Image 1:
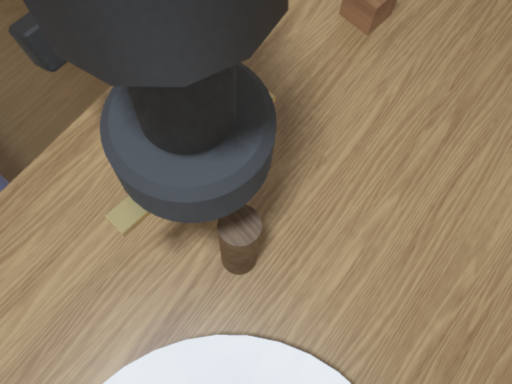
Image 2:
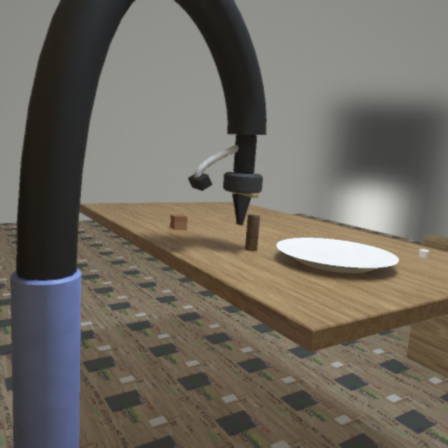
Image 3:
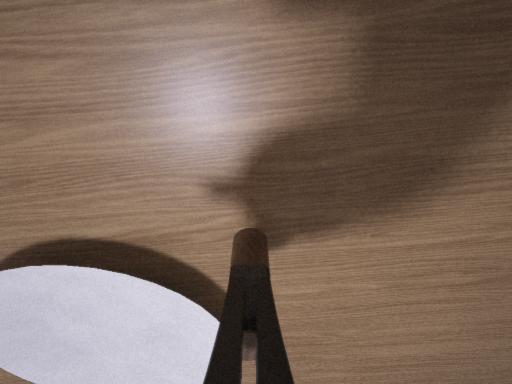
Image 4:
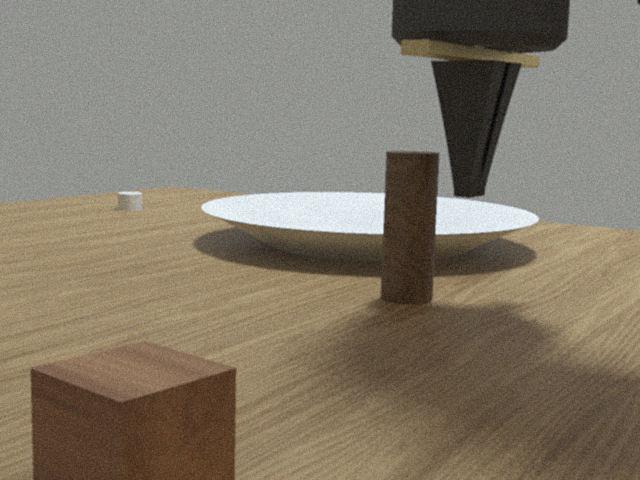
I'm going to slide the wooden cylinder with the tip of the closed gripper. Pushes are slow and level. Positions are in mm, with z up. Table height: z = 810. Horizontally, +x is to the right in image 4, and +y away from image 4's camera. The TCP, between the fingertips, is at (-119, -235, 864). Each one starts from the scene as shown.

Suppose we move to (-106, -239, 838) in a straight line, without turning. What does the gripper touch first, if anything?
Nothing

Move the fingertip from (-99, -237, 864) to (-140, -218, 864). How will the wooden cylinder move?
It starts to tip over.

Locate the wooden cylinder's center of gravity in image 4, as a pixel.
(409, 226)

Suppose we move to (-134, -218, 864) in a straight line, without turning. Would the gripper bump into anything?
Yes
